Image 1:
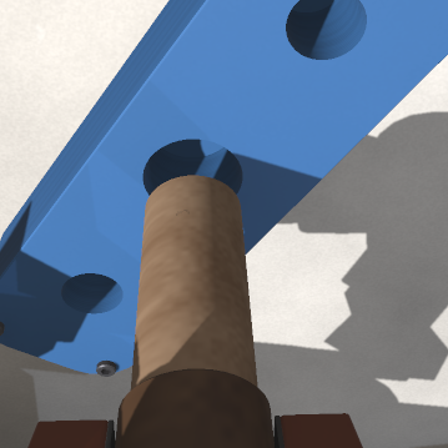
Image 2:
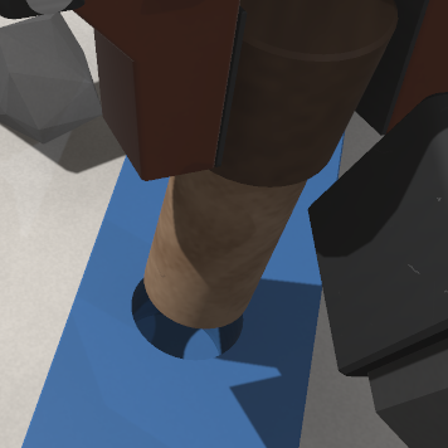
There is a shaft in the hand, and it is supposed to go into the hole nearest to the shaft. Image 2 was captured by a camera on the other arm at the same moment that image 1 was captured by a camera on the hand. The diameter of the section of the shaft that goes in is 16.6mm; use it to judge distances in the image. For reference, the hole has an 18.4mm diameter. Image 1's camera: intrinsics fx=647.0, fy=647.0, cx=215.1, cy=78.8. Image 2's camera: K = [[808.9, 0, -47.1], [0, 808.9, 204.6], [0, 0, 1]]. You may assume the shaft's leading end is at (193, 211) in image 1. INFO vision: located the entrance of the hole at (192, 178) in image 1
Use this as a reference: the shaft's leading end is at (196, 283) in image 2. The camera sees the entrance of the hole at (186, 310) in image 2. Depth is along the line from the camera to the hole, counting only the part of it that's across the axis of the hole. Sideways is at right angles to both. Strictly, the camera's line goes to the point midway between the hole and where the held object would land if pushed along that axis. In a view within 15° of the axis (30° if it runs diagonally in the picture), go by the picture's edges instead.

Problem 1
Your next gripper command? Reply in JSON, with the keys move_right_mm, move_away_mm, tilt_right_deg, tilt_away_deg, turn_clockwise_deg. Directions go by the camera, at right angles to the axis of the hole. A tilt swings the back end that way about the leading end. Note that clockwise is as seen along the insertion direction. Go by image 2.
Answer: {"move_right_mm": 0.0, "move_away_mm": 0.0, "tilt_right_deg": 0, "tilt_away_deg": 0, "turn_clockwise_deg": 0}
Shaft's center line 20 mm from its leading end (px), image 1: (193, 309)
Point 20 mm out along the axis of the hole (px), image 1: (193, 263)
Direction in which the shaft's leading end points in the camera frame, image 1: [-0.03, -0.55, 0.84]
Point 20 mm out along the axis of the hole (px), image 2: (212, 241)
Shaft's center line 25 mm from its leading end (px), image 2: (233, 183)
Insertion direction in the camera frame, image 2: [0.04, 0.62, 0.79]
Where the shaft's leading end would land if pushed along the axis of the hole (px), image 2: (186, 310)
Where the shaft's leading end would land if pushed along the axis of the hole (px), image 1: (192, 178)
